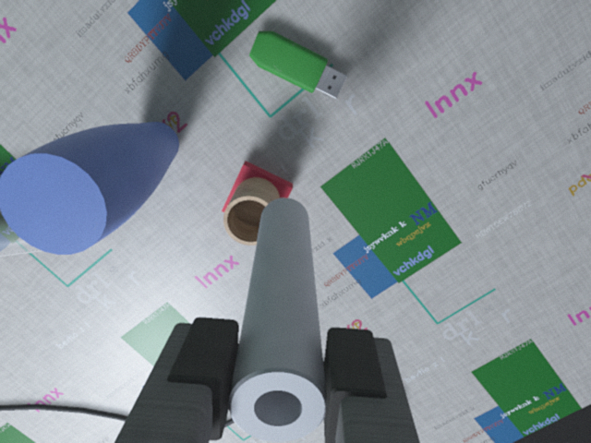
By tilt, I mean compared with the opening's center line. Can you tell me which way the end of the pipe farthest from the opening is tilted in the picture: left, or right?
Right
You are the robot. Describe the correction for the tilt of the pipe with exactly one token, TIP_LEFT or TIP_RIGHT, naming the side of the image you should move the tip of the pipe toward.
TIP_RIGHT
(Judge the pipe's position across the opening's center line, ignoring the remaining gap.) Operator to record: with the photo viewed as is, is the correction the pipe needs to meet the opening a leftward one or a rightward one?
Leftward
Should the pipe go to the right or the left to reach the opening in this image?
The left
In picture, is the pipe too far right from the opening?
Yes
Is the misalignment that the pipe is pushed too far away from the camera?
No
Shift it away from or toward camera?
Away
